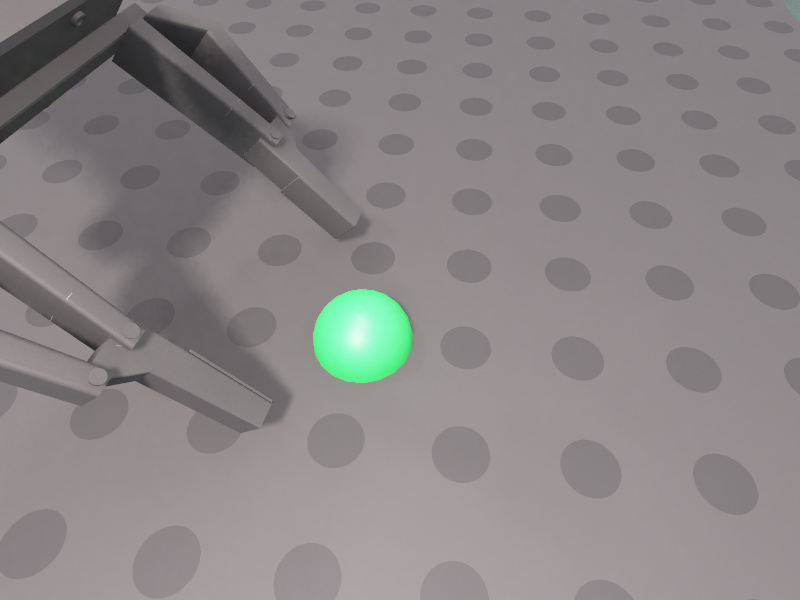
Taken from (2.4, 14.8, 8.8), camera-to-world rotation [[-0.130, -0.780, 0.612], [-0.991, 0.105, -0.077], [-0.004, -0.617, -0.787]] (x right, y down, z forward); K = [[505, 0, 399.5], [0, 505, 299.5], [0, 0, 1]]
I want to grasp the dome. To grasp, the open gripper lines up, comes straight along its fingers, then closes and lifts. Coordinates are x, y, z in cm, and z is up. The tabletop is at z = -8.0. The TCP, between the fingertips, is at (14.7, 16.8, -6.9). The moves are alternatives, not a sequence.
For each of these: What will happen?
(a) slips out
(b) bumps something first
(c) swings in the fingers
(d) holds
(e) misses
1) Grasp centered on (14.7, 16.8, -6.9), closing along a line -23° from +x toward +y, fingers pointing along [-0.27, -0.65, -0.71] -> e
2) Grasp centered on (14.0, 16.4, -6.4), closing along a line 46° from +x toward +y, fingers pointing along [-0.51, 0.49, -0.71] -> a
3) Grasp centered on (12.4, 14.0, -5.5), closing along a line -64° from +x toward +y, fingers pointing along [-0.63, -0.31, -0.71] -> e
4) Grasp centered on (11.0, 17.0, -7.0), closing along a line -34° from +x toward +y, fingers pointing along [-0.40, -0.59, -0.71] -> b
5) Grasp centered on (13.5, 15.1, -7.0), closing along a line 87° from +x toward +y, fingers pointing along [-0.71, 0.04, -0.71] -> d
